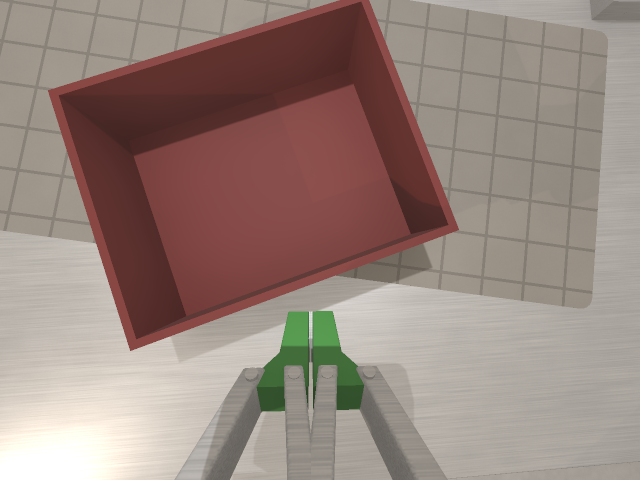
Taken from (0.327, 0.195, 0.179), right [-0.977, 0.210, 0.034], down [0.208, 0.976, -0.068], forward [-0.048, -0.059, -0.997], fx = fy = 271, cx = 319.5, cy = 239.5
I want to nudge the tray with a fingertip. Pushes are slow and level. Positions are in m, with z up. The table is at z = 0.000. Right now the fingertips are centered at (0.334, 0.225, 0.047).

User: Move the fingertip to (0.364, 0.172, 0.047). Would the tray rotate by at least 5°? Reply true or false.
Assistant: true

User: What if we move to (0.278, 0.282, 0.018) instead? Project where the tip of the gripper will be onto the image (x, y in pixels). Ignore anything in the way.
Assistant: (425, 386)
